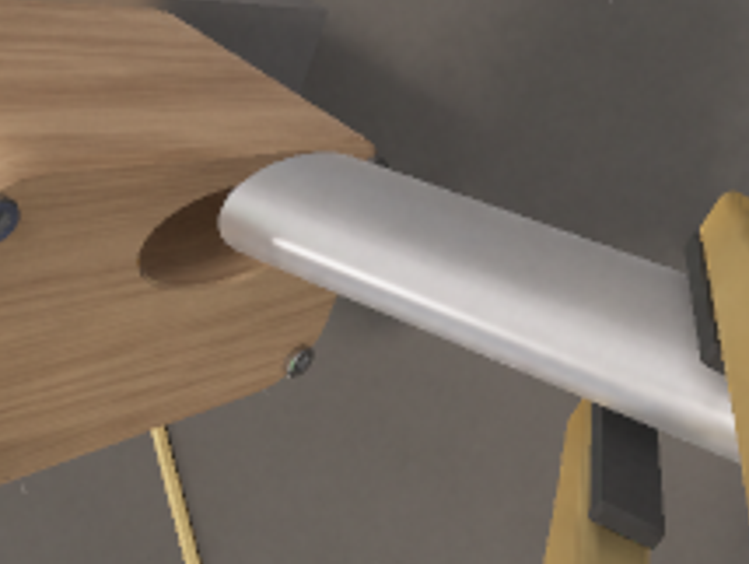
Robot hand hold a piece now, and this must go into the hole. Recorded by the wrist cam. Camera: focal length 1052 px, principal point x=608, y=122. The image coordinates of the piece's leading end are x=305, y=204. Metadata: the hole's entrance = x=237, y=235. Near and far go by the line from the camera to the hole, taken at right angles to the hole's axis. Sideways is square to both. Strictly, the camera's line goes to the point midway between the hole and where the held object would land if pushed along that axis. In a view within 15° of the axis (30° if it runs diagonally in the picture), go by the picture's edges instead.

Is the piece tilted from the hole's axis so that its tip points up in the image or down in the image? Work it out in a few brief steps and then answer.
Tip at x=305, y=204
50 mm back along its center line: x=664, y=342
If it were straight, that would be at x=632, y=430
The difference has a component of 87.5 px up in the image
At about 9.55 px/mm, that's 87.5 / 9.55 = 9.2 mm
Its rear end leans asin(9.2 / 50) = 11° that way, so its tip points down in the image
So: down
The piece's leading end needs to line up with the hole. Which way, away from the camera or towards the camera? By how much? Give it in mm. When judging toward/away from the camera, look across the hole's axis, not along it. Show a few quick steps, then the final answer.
Tip at x=305, y=204, hole at x=237, y=235
Gap along the axis ≈ 8.4 mm
Pushed straight in, it lands at x=259, y=172
Its miss has a component of 22.0 px towards the camera
Scale that way ≈ 4.62 px/mm
Offset = 22.0 / 4.62 = 4.8 mm
So: 4.8 mm away
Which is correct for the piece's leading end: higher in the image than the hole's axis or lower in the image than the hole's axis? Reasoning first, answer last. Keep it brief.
Tip at x=305, y=204, hole at x=237, y=235
Gap along the axis ≈ 8.4 mm
Pushed straight in, it lands at x=259, y=172
Its miss has a component of 64.2 px up in the image
Scale that way ≈ 8.04 px/mm
Offset = 64.2 / 8.04 = 8.0 mm
So: higher
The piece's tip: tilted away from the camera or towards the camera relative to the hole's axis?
away
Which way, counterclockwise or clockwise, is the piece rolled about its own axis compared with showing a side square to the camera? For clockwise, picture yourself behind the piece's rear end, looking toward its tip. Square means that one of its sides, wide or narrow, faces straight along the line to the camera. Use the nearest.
counterclockwise
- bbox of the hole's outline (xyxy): [141, 185, 317, 287]
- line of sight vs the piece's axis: 52°
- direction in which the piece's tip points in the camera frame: [-0.87, -0.26, 0.41]
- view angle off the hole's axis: 55°
